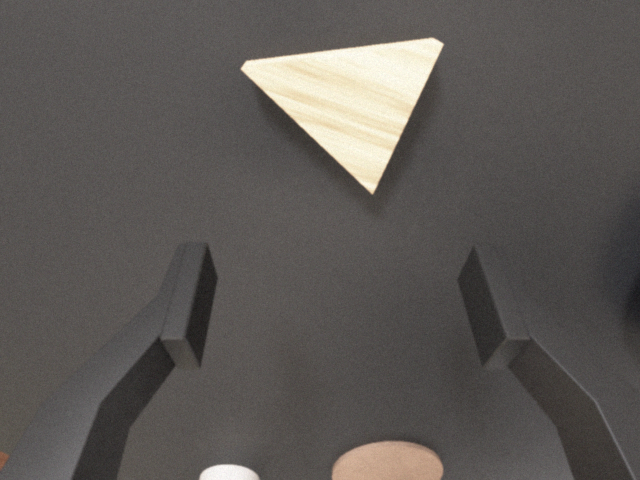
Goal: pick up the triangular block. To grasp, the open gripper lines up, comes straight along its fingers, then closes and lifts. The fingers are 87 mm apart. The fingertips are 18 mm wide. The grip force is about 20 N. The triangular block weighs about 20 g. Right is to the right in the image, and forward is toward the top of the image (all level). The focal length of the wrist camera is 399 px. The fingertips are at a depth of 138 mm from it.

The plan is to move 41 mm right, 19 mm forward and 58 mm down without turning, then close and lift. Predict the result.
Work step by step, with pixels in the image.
Open fingertips: [328, 144] and [525, 147]
Their height above the table: 8 mm
Way in: a finger hits the triangular block at [328, 150].
Answer: A finger hits the triangular block on the way in.
